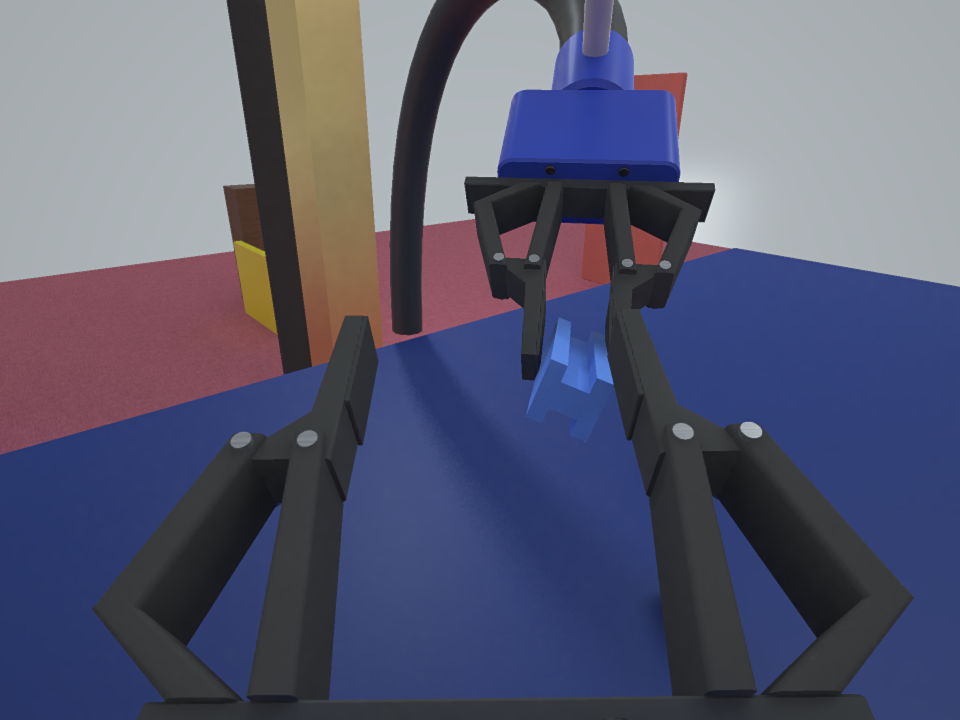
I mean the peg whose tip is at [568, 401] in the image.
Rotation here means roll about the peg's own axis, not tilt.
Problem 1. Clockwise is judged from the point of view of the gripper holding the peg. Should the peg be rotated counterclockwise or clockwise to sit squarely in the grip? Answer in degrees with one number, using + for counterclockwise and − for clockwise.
-19

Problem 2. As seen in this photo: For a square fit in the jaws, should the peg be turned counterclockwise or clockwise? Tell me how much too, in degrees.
19 degrees counterclockwise

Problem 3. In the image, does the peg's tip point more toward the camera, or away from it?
Toward
